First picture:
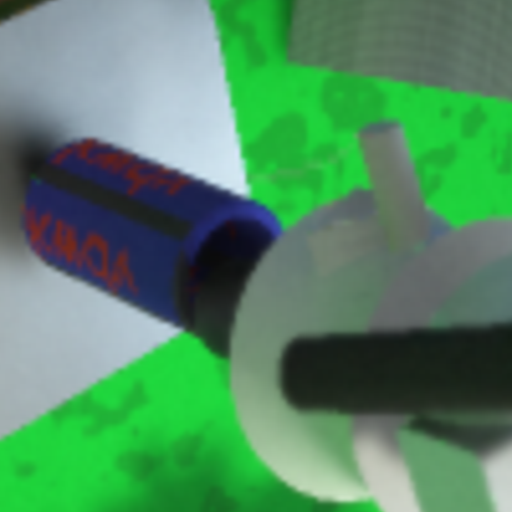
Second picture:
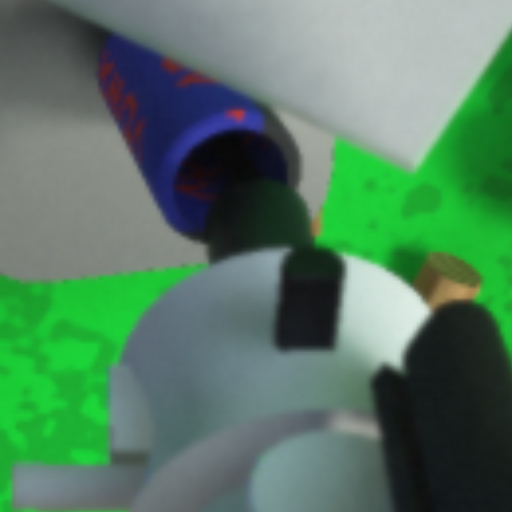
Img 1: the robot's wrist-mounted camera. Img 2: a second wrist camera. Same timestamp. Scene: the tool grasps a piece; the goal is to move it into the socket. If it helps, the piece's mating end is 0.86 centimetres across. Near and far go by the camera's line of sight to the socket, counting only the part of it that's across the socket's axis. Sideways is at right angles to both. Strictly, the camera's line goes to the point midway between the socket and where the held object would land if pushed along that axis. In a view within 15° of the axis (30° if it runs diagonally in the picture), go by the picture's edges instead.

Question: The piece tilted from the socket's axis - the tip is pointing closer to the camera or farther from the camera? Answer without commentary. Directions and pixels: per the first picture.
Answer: Farther

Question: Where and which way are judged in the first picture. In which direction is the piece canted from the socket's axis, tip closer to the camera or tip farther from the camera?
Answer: Farther

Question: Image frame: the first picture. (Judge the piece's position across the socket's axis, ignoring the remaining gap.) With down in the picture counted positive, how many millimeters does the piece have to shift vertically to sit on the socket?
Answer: -2.7 mm

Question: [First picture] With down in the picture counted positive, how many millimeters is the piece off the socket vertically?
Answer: 2.7 mm

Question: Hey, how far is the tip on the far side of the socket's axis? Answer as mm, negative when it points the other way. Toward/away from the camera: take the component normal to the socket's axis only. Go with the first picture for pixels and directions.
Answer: -0.6

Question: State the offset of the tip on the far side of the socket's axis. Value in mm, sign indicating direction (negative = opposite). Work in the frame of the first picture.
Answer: -0.6

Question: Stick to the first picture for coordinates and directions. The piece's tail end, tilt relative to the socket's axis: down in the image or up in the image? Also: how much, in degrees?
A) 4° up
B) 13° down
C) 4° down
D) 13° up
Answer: A

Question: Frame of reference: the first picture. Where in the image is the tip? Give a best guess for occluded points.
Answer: (236, 309)

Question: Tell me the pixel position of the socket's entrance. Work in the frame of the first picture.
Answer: (234, 272)

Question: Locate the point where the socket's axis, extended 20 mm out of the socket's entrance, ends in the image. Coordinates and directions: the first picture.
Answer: (399, 345)

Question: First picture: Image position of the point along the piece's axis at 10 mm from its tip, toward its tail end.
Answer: (300, 328)

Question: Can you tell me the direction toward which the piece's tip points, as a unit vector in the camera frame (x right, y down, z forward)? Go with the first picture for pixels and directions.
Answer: [-0.55, -0.21, 0.81]

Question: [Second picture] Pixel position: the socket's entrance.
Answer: (231, 181)

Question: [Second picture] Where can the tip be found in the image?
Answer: (256, 220)

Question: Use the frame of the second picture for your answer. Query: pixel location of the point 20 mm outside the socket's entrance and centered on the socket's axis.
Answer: (312, 315)

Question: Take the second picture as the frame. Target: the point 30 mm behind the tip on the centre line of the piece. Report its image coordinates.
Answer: (298, 487)

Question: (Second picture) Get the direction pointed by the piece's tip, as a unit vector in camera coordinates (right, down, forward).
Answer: [-0.08, -0.50, 0.86]

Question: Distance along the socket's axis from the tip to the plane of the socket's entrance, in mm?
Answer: 2.7 mm

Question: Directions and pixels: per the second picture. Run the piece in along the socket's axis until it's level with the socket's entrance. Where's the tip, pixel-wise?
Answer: (247, 204)

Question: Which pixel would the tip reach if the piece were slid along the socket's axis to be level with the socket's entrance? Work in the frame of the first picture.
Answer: (216, 300)

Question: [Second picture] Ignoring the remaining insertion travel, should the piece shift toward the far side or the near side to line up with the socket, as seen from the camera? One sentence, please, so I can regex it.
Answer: It should shift toward the near side.

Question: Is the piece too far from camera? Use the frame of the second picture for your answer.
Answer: Yes
